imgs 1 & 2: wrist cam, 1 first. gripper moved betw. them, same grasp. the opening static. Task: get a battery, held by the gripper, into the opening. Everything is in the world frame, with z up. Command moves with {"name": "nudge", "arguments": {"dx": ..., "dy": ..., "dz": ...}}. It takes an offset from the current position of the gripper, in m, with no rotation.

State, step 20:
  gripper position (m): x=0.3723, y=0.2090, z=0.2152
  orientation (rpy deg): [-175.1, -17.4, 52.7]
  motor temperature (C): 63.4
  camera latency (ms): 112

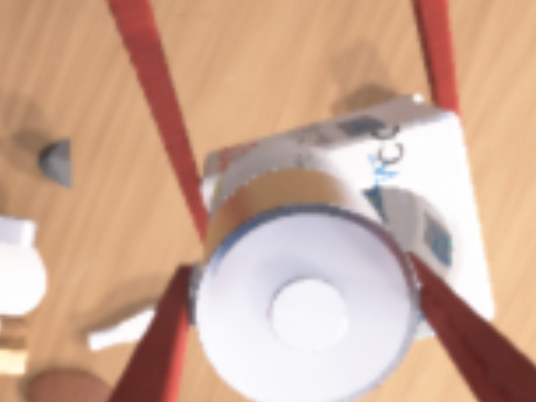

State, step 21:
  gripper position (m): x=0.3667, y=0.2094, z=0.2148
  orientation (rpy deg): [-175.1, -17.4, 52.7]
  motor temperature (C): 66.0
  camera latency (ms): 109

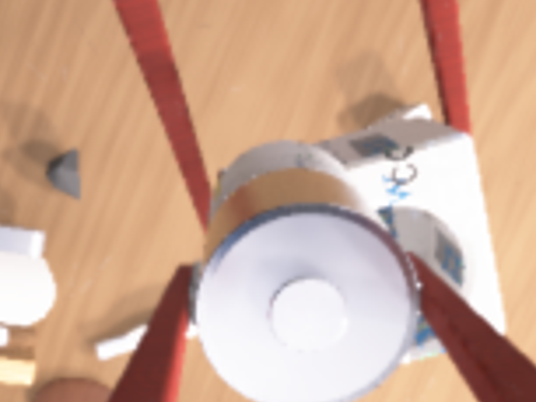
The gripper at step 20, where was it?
x=0.3723, y=0.2090, z=0.2152
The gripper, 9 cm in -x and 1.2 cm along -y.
{"name": "nudge", "arguments": {"dx": -0.0900, "dy": -0.0120, "dz": 0.0000}}
